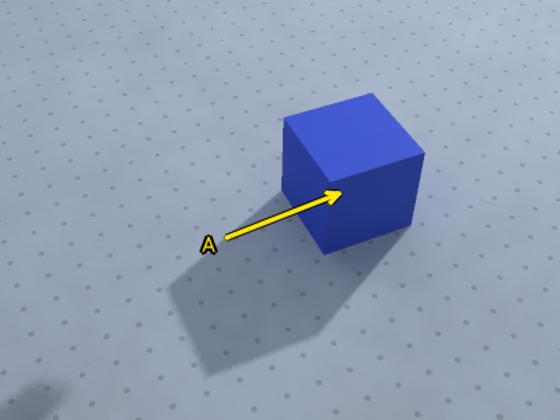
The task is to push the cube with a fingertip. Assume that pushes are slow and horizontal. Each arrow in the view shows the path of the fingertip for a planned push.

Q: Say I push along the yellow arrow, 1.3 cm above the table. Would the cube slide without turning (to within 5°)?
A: Yes
